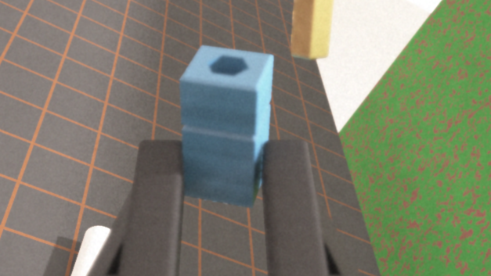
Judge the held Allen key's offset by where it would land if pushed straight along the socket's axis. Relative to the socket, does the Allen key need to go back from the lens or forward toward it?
Back from the lens, 2.2 mm.

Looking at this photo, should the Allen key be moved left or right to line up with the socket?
It should be moved left.

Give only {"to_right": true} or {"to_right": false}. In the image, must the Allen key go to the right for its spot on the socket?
{"to_right": false}

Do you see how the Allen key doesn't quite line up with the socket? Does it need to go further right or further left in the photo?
It needs to go further left.

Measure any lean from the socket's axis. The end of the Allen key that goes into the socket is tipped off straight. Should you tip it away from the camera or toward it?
away

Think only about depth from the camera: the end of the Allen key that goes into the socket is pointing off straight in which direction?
Toward the camera
